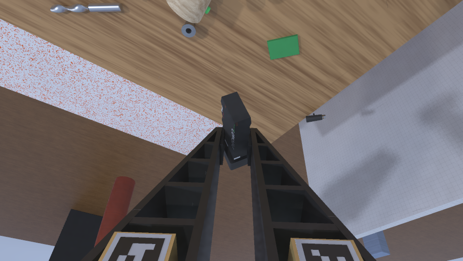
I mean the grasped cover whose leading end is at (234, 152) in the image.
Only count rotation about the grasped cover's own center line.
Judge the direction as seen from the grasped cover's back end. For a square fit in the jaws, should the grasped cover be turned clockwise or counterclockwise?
clockwise
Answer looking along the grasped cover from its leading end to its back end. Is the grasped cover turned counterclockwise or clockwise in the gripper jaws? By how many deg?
clockwise, 24.5°
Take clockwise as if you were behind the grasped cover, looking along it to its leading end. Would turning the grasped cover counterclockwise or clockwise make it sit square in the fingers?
clockwise
